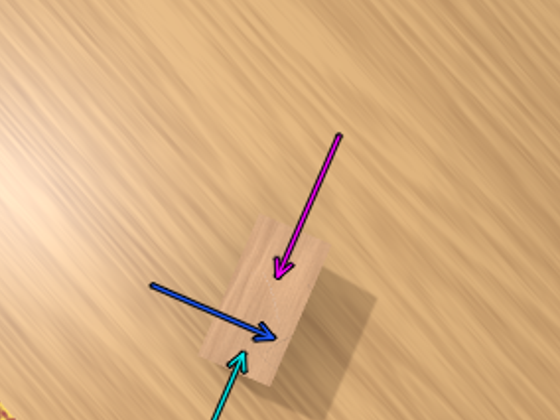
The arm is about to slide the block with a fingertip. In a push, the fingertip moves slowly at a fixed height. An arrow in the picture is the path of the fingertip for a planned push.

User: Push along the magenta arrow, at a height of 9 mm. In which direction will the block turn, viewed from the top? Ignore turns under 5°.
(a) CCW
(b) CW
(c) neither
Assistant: c
